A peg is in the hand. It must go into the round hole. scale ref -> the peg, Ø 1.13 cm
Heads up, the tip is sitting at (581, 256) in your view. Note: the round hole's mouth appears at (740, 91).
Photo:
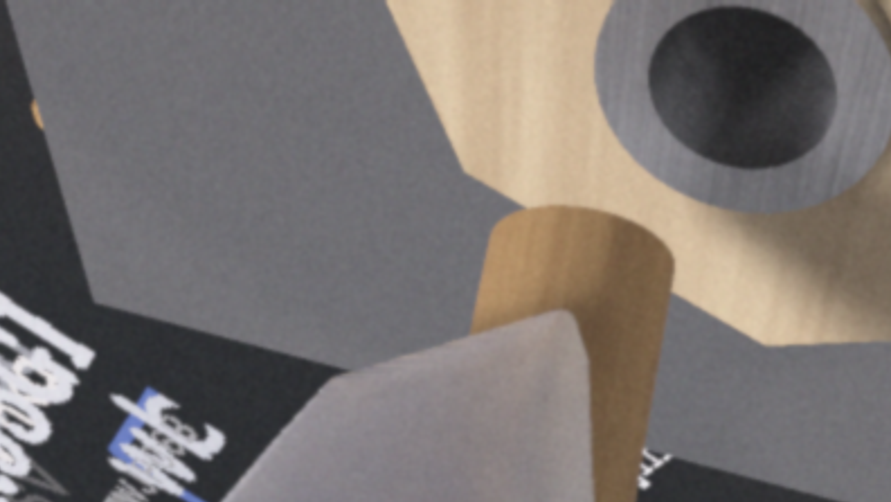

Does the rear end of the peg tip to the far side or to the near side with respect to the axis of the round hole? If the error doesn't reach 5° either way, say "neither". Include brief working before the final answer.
If it were straight, the peg would be seen about 46° from end-on
It's seen about 61° from end-on
Its rear end leans 61 - 46 = 15° to the far side, so its tip points to the near side
So: Far side
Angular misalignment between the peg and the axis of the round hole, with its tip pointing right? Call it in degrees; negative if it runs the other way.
-12
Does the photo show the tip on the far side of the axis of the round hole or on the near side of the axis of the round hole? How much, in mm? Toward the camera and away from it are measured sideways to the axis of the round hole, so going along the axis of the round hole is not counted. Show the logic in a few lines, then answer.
Tip at (581, 256), round hole at (740, 91)
Gap along the axis ≈ 12.0 mm
Pushed straight in, it lands at (638, 129)
Its miss has a component of 75.2 px to the far side
Scale that way ≈ 13.0 px/mm
Offset = 75.2 / 13.0 = 5.8 mm
So: 5.8 mm to the far side
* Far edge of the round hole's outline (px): (709, 160)
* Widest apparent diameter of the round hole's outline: 192 px
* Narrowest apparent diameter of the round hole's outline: 159 px
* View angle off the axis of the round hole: 39°
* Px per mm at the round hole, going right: 16.5
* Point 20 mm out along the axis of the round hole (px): (648, 319)
